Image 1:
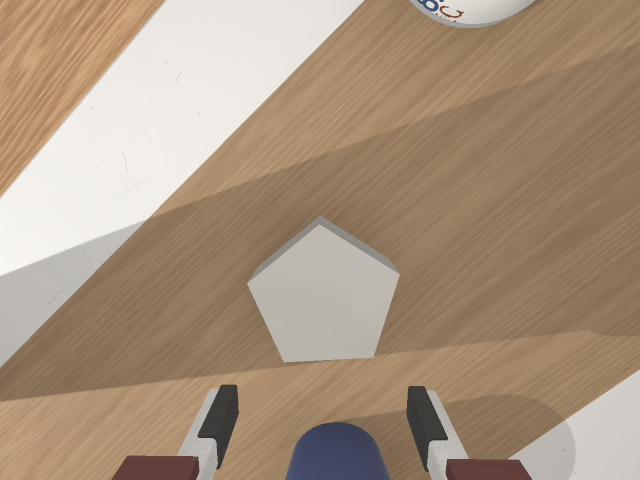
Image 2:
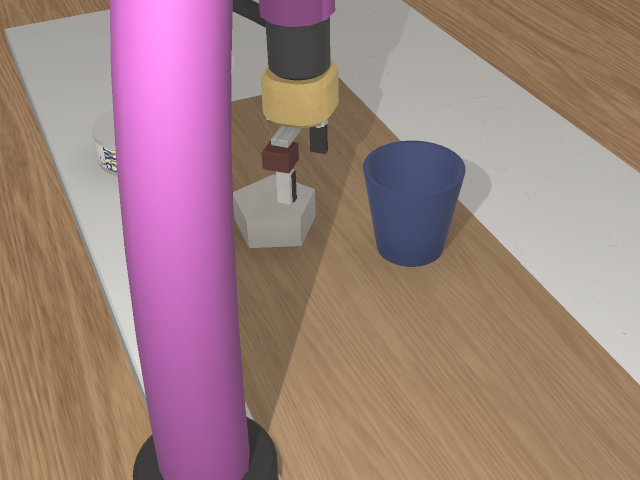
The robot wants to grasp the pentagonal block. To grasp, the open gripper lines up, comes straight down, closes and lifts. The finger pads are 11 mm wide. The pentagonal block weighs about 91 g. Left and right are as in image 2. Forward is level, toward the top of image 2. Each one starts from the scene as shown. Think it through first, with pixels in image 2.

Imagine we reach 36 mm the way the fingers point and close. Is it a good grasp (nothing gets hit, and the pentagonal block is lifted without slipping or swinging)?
Open fingertips: [290, 232] and [318, 187]
Their height above the table: 25 mm
Way in: clear.
The fingers overlap it by 5 mm from their tips.
Width at the pads: 49 mm
Once gripped, the pads press on it about 20° from head-on.
Weight: about 91 g
Center of mass: [274, 212], 29 mm horizontally from the middle of where it's gripped
The pads can hold that.
Answer: Yes.

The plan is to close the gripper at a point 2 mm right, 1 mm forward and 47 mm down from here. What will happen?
Open fingertips: [293, 242] and [321, 197]
Their height above the table: 13 mm
Way in: clear.
The fingers overlap it by 16 mm from their tips.
Width at the pads: 48 mm
Once gripped, the pads press on it about 20° from head-on.
Weight: about 91 g
Center of mass: [274, 212], 30 mm horizontally from the middle of where it's gripped
The pads can hold that.
Answer: It's held firmly, and lifts cleanly.

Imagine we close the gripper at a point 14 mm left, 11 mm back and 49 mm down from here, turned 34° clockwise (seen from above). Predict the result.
Open fingertips: [255, 245] and [321, 215]
Their height above the table: 11 mm
Way in: clear.
The fingers overlap it by 18 mm from their tips.
They meet a corner or a slope.
That's too steep for friction to hold.
Answer: It slips out as the fingers close.

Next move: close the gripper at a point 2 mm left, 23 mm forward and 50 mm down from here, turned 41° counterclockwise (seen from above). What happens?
Open fingertips: [290, 187] and [318, 228]
Their height above the table: 11 mm
Way in: clear.
The fingers overlap it by 18 mm from their tips.
They meet a corner or a slope.
That's too steep for friction to hold.
Answer: It slips out as the fingers close.

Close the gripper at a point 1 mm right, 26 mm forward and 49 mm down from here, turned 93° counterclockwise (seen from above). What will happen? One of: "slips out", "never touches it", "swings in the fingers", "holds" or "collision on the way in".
Open fingertips: [270, 198] and [344, 209]
Their height above the table: 11 mm
Way in: a finger hits the pentagonal block at [270, 179].
Answer: collision on the way in

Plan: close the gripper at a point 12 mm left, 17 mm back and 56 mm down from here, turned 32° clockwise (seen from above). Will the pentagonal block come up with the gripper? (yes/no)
Open fingertips: [258, 256] and [322, 224]
Their height above the table: 5 mm
Way in: clear.
The fingers overlap it by 24 mm from their tips.
They only catch its edge, so the first finger pushes it aside.
Answer: no

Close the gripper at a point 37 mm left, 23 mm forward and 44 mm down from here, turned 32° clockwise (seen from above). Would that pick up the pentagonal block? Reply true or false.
Open fingertips: [231, 217] and [294, 188]
Their height above the table: 16 mm
Way in: clear.
The fingers overlap it by 13 mm from their tips.
Width at the pads: 58 mm
Once gripped, the pads press on it about 20° from head-on.
Weight: about 91 g
Center of mass: [274, 212], 16 mm horizontally from the middle of where it's gripped
The pads can hold that.
Answer: true
